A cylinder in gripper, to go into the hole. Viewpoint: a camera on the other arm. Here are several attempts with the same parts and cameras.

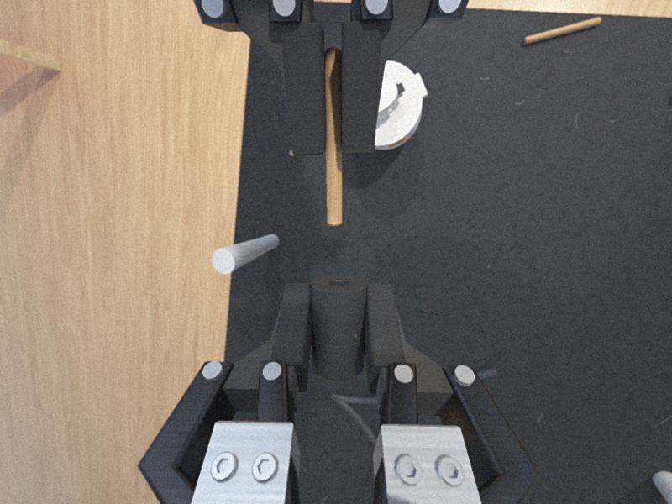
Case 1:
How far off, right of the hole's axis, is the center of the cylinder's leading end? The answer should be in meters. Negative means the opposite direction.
-0.002
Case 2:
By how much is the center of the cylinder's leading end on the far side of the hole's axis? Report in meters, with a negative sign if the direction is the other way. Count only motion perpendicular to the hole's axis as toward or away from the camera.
0.000
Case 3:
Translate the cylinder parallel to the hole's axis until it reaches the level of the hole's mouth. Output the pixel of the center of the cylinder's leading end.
(333,282)
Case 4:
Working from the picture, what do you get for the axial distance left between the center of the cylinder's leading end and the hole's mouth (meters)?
0.019

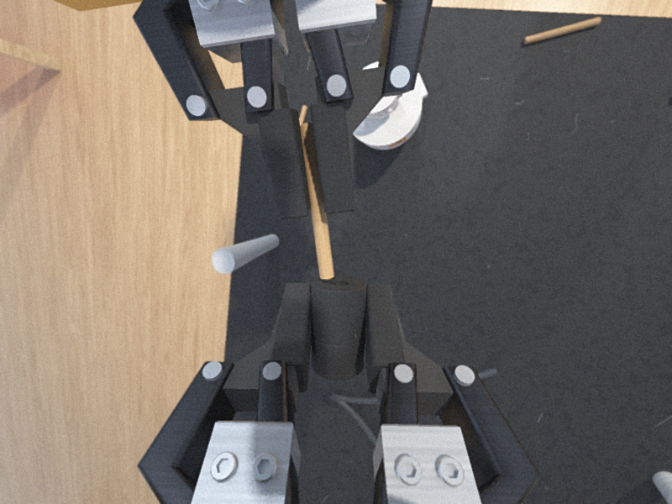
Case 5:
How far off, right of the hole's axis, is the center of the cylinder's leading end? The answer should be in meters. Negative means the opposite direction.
-0.004
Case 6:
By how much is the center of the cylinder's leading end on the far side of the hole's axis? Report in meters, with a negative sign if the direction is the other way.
0.000
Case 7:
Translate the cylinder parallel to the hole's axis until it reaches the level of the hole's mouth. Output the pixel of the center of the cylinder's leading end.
(327,282)
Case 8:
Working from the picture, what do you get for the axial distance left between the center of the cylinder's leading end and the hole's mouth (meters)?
0.001

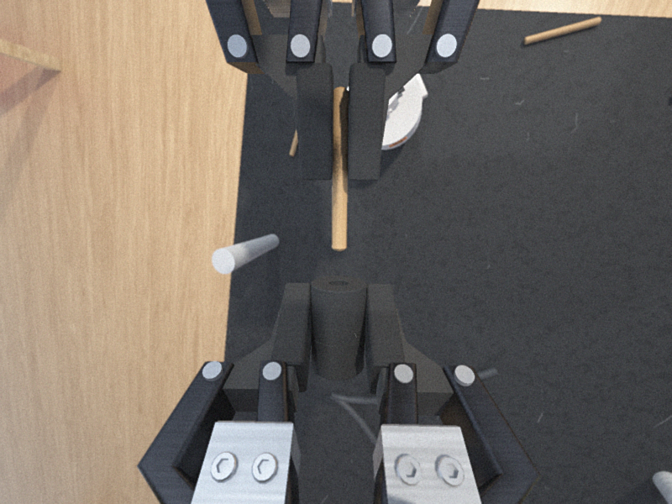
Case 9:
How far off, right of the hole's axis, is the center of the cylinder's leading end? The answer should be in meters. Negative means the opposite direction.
0.000
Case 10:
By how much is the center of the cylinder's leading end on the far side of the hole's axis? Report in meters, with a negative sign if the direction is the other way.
0.000
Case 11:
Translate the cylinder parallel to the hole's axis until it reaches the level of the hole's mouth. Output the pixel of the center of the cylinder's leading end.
(338,282)
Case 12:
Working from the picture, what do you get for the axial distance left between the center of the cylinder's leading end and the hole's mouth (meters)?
0.011

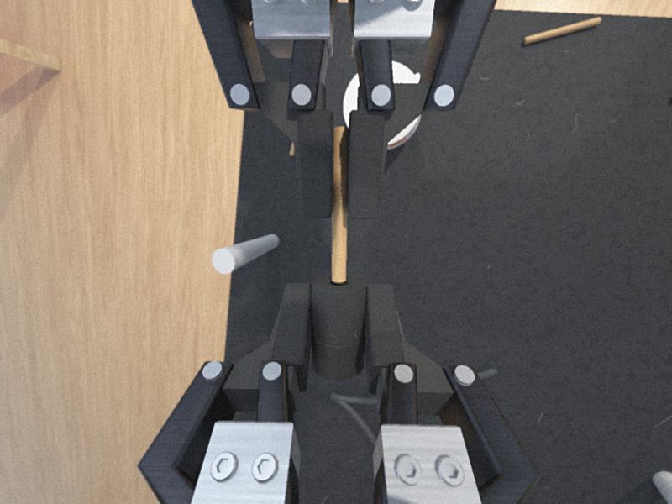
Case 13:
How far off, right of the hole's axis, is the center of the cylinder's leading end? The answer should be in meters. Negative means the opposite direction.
0.000
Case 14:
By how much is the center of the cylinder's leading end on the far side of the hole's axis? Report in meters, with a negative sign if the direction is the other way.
0.000
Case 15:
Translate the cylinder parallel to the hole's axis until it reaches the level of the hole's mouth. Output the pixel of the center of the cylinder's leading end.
(338,282)
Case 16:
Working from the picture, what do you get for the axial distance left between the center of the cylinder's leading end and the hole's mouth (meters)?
0.000

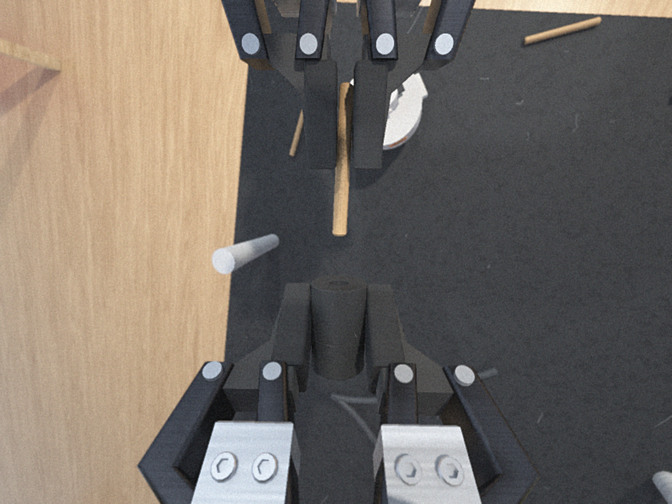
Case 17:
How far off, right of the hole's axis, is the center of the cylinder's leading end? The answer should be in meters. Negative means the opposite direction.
0.000
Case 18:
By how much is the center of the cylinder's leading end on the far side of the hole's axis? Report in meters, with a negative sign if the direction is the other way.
+0.007
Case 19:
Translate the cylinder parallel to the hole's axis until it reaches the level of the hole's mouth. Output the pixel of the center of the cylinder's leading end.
(338,276)
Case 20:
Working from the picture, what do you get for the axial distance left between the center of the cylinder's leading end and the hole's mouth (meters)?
0.015

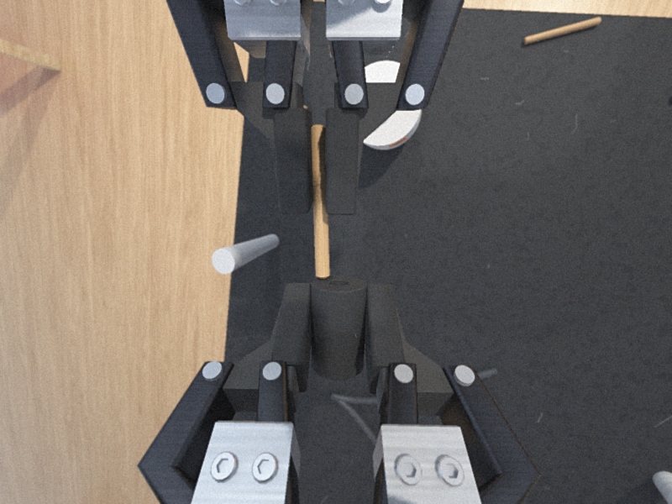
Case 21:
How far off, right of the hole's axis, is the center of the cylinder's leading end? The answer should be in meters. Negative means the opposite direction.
-0.005
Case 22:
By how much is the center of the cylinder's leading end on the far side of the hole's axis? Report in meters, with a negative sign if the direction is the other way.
+0.002
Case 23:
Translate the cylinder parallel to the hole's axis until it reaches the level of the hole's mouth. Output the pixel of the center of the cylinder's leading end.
(322,280)
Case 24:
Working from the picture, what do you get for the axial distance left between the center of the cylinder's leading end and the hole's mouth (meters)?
0.001
